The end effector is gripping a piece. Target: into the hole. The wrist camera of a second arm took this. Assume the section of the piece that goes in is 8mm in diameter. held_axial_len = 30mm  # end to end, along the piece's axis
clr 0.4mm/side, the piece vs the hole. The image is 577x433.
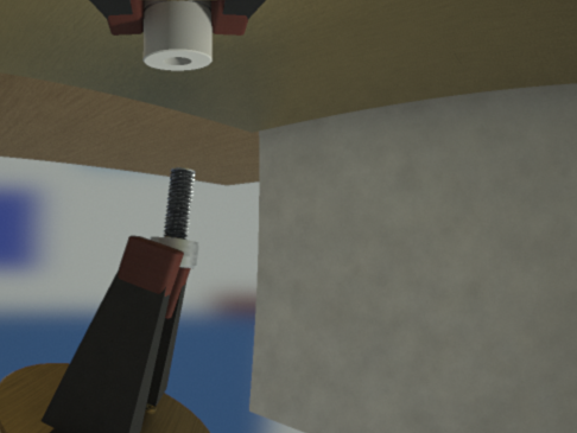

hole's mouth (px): [177, 61]
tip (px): [183, 170]
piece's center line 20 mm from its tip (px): [175, 233]
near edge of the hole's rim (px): [177, 57]
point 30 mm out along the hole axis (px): [177, 154]
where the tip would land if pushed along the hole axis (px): [183, 63]
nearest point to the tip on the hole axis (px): [177, 169]

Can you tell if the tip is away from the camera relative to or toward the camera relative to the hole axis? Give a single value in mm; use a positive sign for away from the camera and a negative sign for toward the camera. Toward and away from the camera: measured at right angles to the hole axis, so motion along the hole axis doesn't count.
2.8

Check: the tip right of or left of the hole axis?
right

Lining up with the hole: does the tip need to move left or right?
left

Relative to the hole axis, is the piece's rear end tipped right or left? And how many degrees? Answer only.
left, 7°

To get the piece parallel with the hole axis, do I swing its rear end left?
no

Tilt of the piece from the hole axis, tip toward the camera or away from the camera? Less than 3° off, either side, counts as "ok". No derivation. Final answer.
away

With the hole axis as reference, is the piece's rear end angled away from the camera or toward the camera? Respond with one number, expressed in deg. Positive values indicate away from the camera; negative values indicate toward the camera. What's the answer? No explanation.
-12
